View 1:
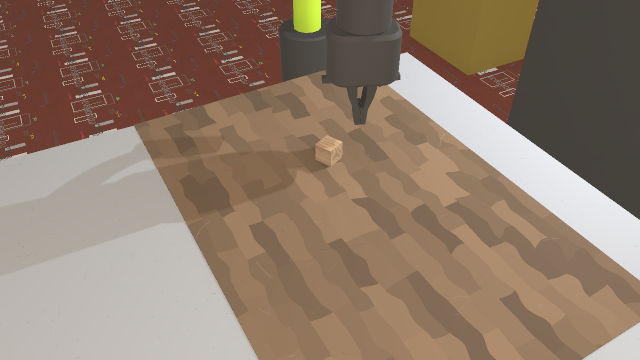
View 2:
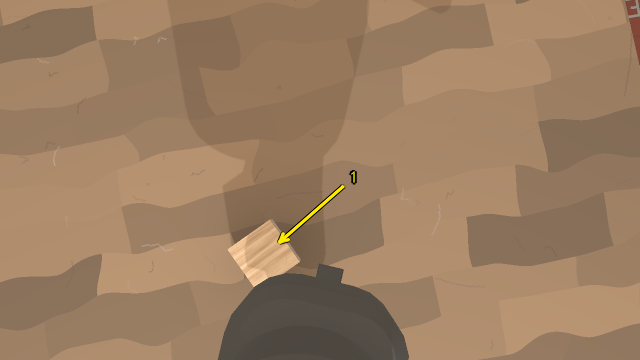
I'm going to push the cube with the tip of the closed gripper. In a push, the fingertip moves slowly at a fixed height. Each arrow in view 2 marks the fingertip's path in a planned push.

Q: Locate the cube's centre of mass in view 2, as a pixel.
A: (265, 254)
